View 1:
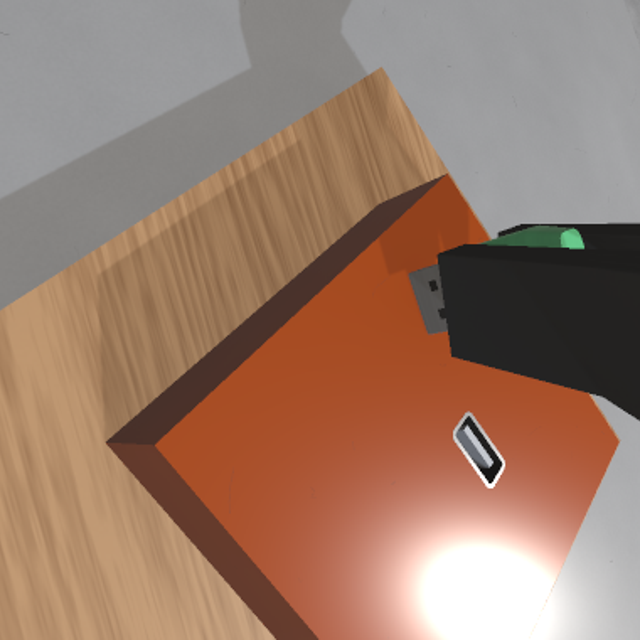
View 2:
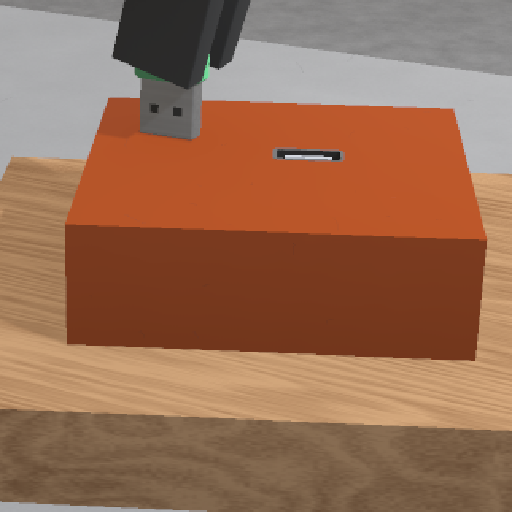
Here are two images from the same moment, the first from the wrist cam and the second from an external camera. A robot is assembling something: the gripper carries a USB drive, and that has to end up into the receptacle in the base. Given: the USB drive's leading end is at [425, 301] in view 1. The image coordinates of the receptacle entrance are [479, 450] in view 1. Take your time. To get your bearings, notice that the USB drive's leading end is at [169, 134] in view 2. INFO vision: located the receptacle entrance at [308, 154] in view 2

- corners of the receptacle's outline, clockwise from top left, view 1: [468, 414], [503, 464], [490, 485], [454, 435]
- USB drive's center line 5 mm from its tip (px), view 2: [170, 110]
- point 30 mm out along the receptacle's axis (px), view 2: [315, 8]
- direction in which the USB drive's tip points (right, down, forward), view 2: [-0.03, 0.92, 0.39]
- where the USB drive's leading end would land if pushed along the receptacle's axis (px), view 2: [169, 135]
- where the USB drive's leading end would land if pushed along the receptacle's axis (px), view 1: [424, 301]
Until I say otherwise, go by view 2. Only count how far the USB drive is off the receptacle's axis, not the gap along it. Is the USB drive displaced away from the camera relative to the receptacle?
Yes
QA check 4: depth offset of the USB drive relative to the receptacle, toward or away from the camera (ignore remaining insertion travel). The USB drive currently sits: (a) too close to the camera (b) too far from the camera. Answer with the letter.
b
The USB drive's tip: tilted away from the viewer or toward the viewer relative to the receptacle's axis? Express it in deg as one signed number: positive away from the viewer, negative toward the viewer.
-2
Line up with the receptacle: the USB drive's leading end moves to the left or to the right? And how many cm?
right, 2.82 cm
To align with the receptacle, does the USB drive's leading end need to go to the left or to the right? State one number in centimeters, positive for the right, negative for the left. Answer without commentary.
2.82
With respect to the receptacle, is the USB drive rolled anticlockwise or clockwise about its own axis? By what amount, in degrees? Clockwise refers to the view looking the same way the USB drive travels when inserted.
clockwise, 21°
